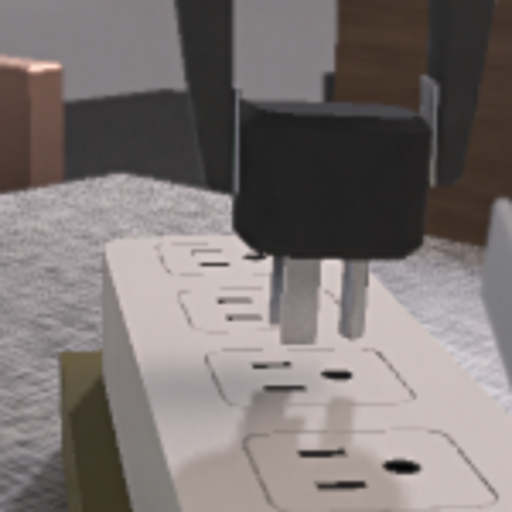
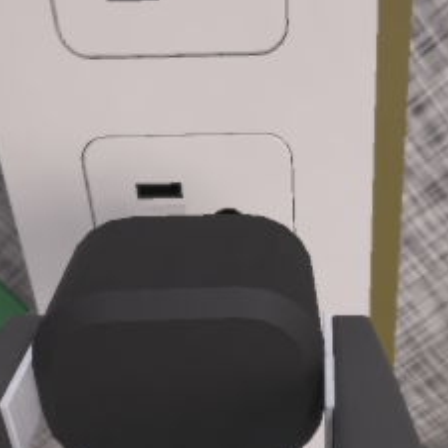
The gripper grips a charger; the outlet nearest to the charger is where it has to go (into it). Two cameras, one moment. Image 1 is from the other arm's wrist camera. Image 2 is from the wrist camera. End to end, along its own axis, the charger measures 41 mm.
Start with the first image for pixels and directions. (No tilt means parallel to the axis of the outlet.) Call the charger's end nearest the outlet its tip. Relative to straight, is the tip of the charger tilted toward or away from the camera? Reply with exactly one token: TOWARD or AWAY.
TOWARD
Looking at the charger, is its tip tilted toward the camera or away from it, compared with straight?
toward
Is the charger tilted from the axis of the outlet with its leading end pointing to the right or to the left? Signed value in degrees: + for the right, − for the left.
-2
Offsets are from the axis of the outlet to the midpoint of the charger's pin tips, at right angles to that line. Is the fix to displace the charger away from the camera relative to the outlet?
No
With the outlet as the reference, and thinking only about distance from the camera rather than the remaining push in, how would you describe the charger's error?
Further from the camera than the target
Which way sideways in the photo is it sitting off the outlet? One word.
right
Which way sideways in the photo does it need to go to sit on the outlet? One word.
left
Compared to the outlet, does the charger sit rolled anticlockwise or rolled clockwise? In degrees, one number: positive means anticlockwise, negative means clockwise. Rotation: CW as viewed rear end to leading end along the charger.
-1
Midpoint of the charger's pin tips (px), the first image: (318, 335)
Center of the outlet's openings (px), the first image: (305, 375)
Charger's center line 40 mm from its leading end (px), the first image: (334, 116)
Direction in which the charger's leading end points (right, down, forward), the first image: [-0.05, 0.98, 0.17]
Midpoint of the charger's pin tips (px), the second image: (202, 243)
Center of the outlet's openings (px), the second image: (194, 224)
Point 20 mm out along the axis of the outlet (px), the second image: (179, 284)
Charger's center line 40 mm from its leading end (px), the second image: (182, 391)
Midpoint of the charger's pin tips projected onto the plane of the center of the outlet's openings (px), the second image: (207, 223)
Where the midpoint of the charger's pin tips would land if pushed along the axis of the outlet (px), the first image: (317, 375)
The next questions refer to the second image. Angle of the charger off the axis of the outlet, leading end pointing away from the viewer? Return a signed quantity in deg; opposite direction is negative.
3
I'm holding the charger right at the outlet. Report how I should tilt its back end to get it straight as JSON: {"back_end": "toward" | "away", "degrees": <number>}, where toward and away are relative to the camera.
{"back_end": "away", "degrees": 3}
